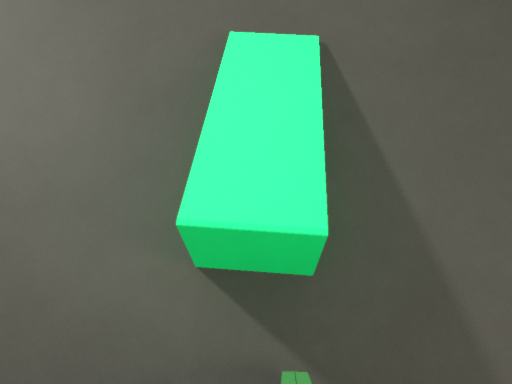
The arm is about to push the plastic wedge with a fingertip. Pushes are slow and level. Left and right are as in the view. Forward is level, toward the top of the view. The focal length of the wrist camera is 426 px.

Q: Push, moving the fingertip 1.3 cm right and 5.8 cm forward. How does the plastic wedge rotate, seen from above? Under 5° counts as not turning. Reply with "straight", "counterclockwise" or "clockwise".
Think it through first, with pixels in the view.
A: The push goes from (294, 379) to (321, 214).
In the view, it goes mostly up.
The center of mass is at (262, 154). Projected to the push's height, it's at (262, 166).
The push's line passes right of the center of mass.
Pushing up, right of the center of mass, turns it counterclockwise.
Answer: counterclockwise
